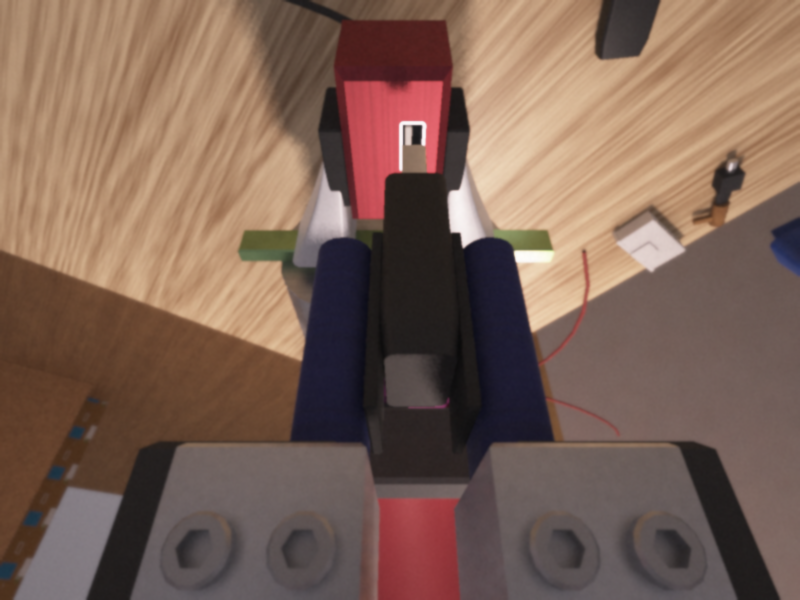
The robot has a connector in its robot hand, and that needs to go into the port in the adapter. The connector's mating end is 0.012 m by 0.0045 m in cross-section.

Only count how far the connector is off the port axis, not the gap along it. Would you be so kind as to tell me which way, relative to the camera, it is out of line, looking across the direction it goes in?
Toward the camera
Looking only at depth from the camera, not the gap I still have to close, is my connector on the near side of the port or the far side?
It's on the near side.
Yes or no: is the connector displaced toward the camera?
Yes
